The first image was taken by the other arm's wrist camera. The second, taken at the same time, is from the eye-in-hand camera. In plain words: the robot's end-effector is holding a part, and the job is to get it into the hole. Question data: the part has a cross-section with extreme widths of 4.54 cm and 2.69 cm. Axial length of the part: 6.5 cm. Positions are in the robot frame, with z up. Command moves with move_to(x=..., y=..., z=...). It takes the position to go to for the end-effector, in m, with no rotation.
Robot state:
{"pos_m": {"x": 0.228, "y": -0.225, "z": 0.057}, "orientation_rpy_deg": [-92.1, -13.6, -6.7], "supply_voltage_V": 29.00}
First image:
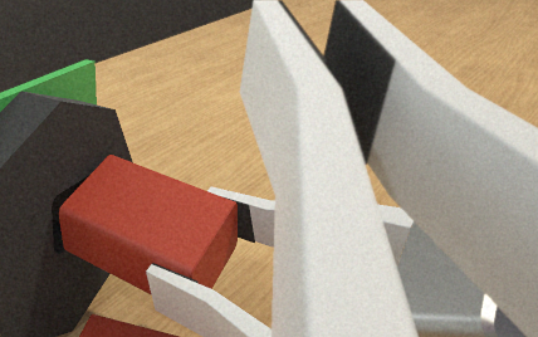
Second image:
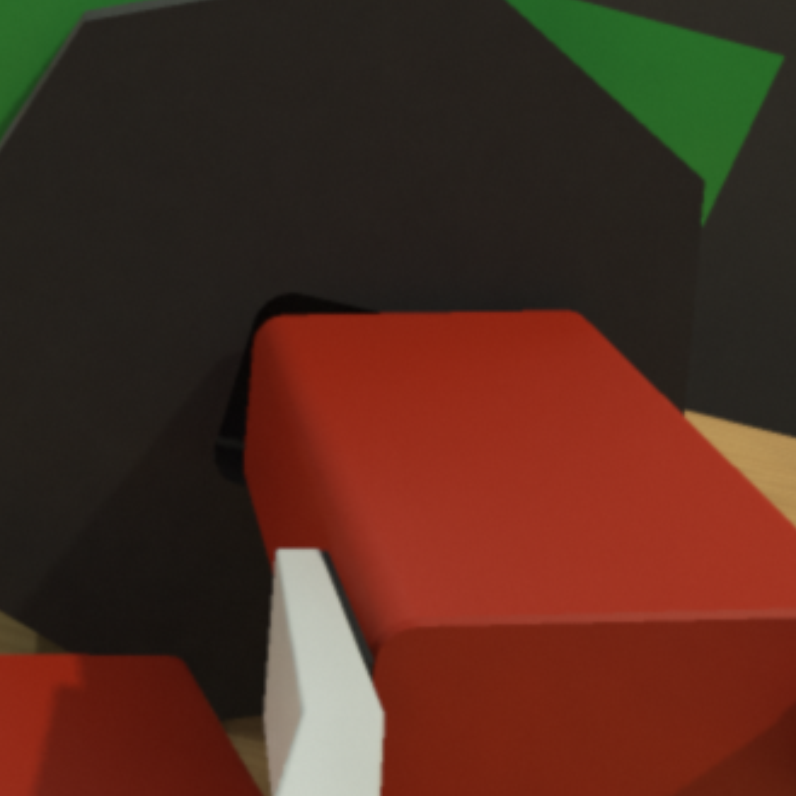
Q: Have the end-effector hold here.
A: move_to(x=0.228, y=-0.225, z=0.057)
